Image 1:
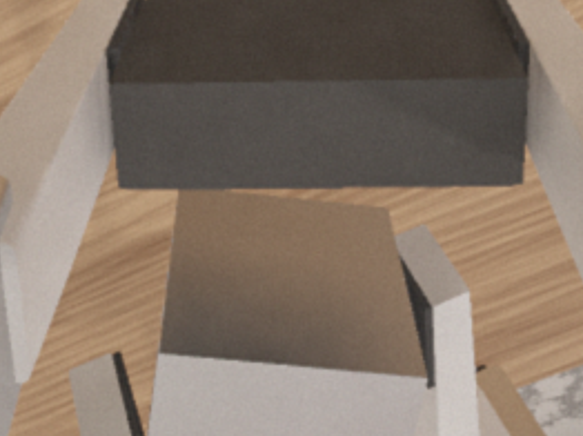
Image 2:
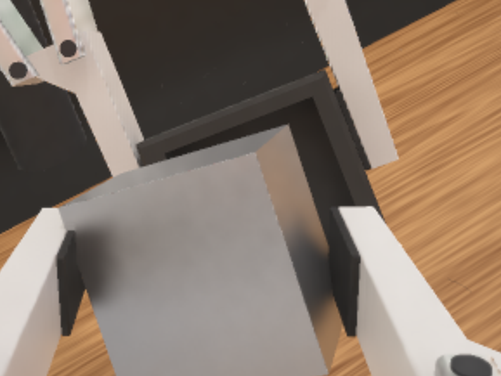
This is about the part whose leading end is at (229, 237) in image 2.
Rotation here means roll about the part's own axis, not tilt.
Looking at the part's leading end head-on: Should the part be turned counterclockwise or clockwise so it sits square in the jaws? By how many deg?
counterclockwise, 19°
